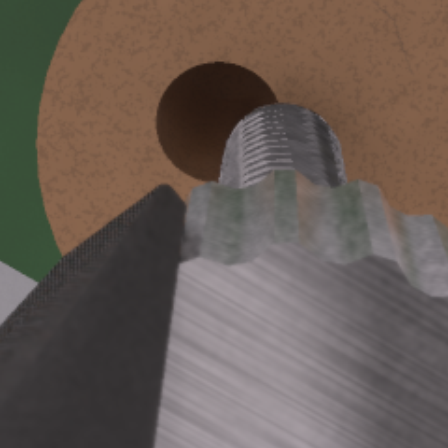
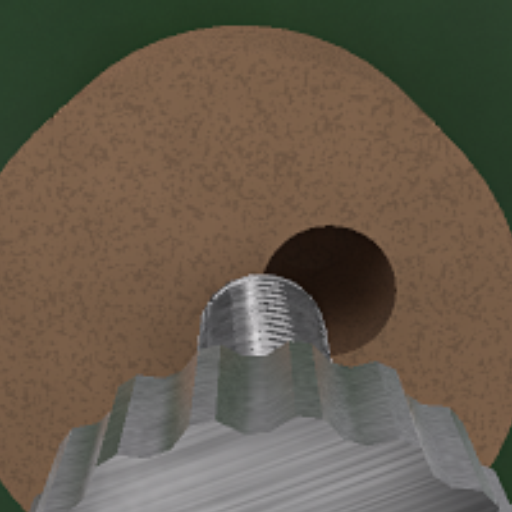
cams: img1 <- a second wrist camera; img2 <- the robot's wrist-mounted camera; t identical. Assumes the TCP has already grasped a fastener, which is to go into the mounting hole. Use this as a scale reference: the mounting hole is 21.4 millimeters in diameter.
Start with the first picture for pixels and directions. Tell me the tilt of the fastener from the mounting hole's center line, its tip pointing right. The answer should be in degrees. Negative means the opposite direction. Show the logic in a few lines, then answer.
Tip at (282, 157)
50 mm back along its center line: (285, 283)
If it were straight, that would be at (285, 283)
The difference has a component of 0.0 px right
At about 8.0 px/mm, that's 0.0 / 8.0 = 0.0 mm
Its back end leans asin(0.0 / 50) = 0° that way
Final answer: 0

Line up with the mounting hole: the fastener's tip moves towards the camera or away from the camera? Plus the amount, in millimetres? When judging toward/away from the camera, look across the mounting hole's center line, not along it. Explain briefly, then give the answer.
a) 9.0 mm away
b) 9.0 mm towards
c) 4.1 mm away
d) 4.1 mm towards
The first picture: tip at (282, 157), mounting hole at (219, 123)
The second picture: tip at (262, 332), mounting hole at (328, 291)
Let g be the gap along the axis, d the offset away from the first picture's camera, and s the offset to the right in the first picture
s ≈ 11.1 mm
In the first picture it looks 3.9 mm out along the axis: 0.29 g + 0.95 d - 0.09 s = 3.9
In the second picture it looks 4.0 mm out along the axis: 0.28 g - 0.78 d + 0.56 s = 4.0
Solving: g = 3.5 mm, d = 4.1 mm
Final answer: d
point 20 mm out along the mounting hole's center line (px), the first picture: (212, 161)
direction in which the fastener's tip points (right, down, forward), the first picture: [-0.02, -0.19, 0.98]
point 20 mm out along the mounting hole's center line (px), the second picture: (337, 330)
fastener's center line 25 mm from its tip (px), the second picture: (264, 389)
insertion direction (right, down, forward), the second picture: [-0.02, -0.19, 0.98]
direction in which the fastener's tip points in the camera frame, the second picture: [-0.02, -0.19, 0.98]
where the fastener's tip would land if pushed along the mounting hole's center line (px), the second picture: (262, 326)
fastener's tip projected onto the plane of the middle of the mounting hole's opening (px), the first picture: (282, 150)
